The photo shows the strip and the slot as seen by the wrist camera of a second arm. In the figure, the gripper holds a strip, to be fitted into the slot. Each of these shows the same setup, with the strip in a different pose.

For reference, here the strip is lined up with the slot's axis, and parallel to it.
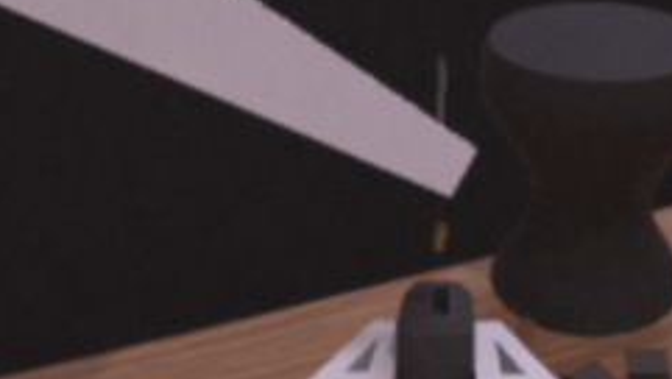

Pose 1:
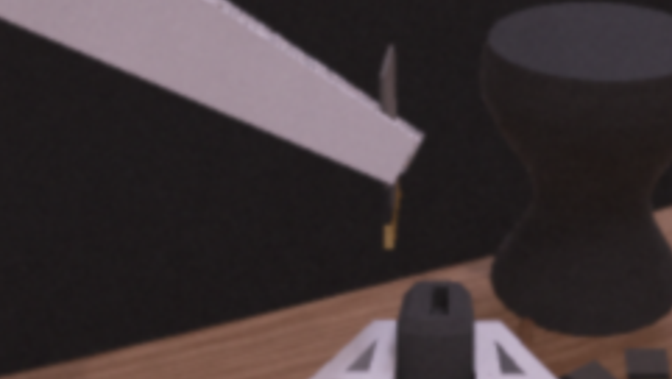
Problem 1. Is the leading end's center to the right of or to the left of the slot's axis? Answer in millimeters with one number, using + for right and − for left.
-7.8

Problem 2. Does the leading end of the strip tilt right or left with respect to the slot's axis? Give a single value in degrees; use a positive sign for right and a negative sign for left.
2

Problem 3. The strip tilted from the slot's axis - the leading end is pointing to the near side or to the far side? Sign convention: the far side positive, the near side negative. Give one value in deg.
18

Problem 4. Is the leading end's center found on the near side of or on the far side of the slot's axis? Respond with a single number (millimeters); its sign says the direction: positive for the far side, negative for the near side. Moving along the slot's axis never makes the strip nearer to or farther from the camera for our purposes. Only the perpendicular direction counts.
10.0
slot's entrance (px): (439, 298)
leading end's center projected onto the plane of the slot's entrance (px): (392, 285)
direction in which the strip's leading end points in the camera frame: [0.02, 0.92, 0.39]

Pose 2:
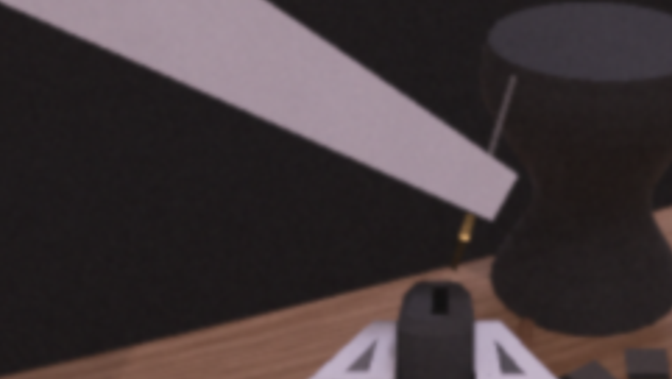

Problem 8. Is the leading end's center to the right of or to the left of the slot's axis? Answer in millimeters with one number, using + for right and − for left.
2.8

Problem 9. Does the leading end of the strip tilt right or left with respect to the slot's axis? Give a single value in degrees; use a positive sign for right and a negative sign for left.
-16

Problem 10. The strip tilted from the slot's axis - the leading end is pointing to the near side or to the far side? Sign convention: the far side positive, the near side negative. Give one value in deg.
-24

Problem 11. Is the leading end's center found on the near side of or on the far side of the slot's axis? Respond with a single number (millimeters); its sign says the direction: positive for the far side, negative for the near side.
-0.1
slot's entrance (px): (439, 298)
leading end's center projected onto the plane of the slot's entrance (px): (457, 298)
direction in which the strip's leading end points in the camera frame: [-0.30, 0.91, -0.29]

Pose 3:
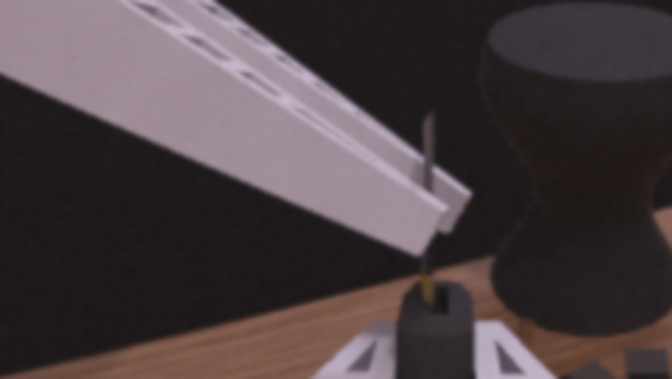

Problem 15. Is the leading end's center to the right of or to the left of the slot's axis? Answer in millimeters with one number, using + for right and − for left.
-2.1

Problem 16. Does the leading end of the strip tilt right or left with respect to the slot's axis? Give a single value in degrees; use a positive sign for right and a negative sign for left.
0

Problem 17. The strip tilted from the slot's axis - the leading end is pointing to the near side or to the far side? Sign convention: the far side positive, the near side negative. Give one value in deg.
-4

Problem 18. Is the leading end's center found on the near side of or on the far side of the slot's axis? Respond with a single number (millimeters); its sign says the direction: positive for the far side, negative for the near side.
0.2
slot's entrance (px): (439, 298)
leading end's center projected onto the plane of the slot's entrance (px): (426, 297)
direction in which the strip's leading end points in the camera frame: [-0.01, 1.00, 0.03]

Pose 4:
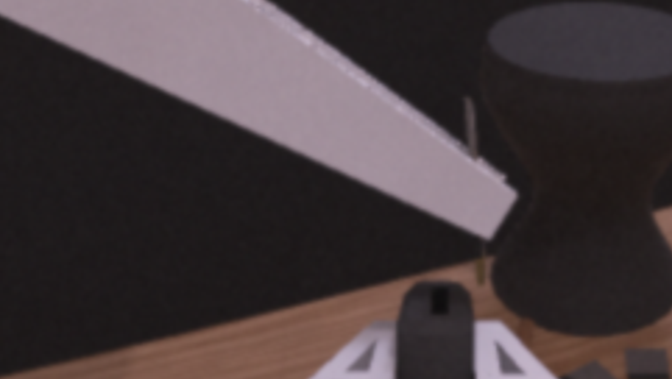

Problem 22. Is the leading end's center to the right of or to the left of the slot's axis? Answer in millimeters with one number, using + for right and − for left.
6.7

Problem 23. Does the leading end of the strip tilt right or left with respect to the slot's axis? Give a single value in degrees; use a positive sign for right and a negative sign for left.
5

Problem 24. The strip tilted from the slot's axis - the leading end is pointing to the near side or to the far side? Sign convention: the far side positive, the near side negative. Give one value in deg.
-3

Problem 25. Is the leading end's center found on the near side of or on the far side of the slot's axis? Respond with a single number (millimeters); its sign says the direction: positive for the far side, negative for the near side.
1.2
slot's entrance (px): (439, 298)
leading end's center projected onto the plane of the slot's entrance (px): (481, 297)
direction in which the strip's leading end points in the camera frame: [0.07, 1.00, 0.03]
